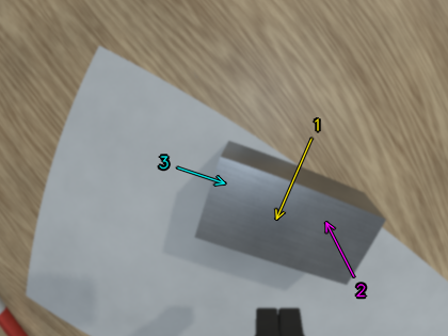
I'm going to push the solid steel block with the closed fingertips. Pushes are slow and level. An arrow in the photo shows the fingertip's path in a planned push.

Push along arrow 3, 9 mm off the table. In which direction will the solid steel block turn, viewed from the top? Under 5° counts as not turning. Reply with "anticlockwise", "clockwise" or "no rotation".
no rotation
